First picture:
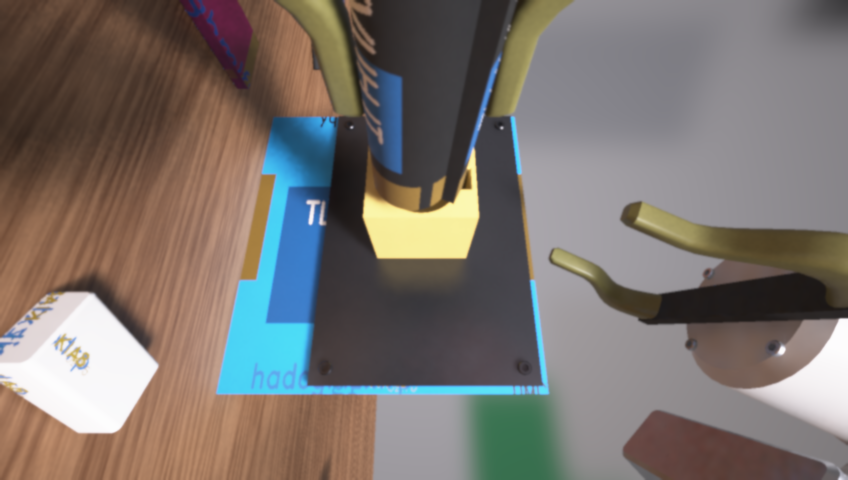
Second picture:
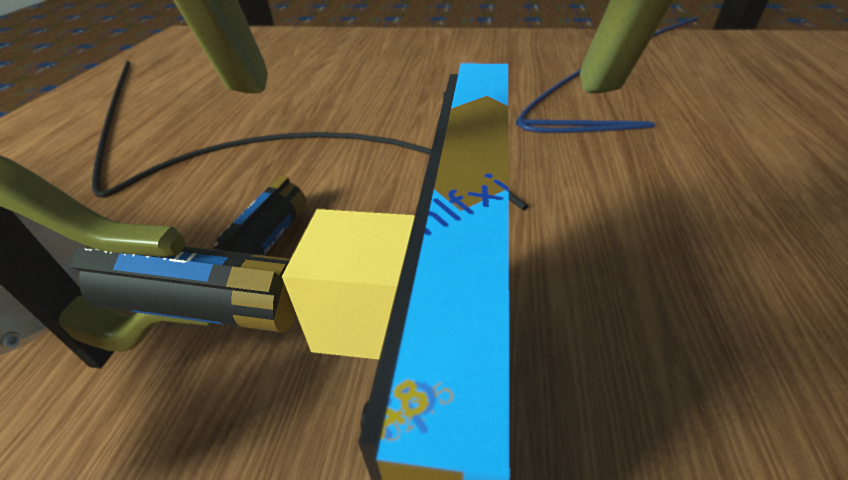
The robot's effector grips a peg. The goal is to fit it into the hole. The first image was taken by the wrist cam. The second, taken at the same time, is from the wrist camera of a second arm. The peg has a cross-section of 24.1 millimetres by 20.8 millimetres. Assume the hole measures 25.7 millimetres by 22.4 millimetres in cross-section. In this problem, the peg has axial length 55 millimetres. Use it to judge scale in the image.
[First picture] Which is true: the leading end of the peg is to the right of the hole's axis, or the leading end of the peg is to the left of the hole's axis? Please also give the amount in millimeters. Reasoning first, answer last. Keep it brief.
Tip at (411, 176), hole at (421, 178)
Gap along the axis ≈ 6.6 mm
Pushed straight in, it lands at (412, 189)
Its miss has a component of 9.1 px to the left
Scale that way ≈ 3.42 px/mm
Offset = 9.1 / 3.42 = 2.7 mm
Answer: left, 2.7 mm
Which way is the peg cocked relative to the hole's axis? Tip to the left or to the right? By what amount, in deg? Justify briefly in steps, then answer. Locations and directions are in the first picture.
Tip at (411, 176)
30 mm back along its center line: (415, 92)
If it were straight, that would be at (406, 92)
The difference has a component of 8.5 px to the right
At about 5.1 px/mm, that's 8.5 / 5.1 = 1.7 mm
Its back end leans asin(1.7 / 30) = 3° that way, so its tip points to the left
Answer: left, 3°
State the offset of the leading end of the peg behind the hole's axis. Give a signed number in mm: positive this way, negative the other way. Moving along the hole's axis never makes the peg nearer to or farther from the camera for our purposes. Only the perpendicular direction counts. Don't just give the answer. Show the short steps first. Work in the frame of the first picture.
The first picture: tip at (411, 176), hole at (421, 178)
The second picture: tip at (289, 295), hole at (314, 281)
Let g be the gap along the axis, d the offset away from the first picture's camera, and s the offset to the right in the first picture
s ≈ -2.7 mm
In the first picture it looks 0.5 mm out along the axis: 0.54 g + 0.84 d + 0.02 s = 0.5
In the second picture it looks 6.4 mm out along the axis: 0.93 g - 0.24 d + 0.27 s = 6.4
Solving: g = 6.7 mm, d = -3.7 mm
Answer: -3.7
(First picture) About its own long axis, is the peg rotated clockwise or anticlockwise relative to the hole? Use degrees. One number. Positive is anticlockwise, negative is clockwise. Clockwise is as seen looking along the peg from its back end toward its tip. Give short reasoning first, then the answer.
Across its tip, its midline runs from (372, 159) to (451, 194)
Matched to the hole, that would run from (367, 175) to (455, 178)
So it's rolled about 25° clockwise
Answer: -25
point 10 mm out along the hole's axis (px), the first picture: (420, 157)
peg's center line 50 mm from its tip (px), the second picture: (127, 274)
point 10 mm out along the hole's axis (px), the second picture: (280, 278)
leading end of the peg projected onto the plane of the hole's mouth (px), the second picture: (311, 297)
